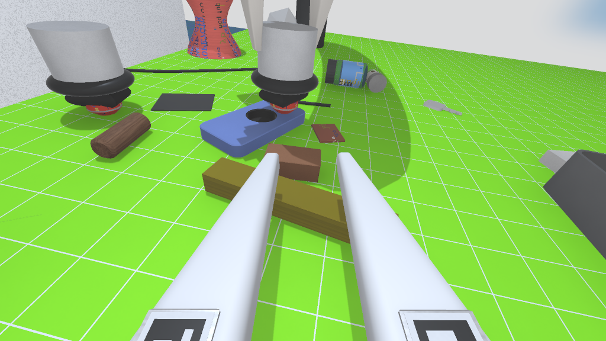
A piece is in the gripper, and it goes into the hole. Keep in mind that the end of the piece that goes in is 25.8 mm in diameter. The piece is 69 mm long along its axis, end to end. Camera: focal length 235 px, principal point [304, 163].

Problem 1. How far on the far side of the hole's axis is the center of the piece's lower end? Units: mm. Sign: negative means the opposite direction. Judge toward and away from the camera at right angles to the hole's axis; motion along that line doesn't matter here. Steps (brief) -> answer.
Bottom at [283, 110], hole at [261, 115]
Gap along the axis ≈ 4.5 mm
Pushed straight in, it lands at [283, 114]
Its miss has a component of 1.4 px away from the camera
Scale that way ≈ 0.47 px/mm
Offset = 1.4 / 0.47 = 3.0 mm
Answer: +3.0
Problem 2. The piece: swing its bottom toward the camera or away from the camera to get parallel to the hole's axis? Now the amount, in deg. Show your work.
If it were straight, the piece would be seen about 65° from end-on
It's seen about 66° from end-on
Its tail end leans 66 - 65 = 1° away from the camera, so its bottom points toward the camera
Answer: away, 1 deg
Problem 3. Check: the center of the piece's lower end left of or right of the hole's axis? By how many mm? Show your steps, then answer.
Bottom at [283, 110], hole at [261, 115]
Gap along the axis ≈ 4.5 mm
Pushed straight in, it lands at [283, 114]
Its miss has a component of 22.0 px right
Scale that way ≈ 1.08 px/mm
Offset = 22.0 / 1.08 = 20.4 mm
Answer: right, 20.4 mm
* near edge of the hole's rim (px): [260, 121]
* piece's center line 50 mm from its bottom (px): [286, 52]
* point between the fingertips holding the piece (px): [286, 49]
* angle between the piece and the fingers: 1 deg
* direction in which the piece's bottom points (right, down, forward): [-0.10, 0.80, 0.59]
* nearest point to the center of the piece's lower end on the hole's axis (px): [261, 110]
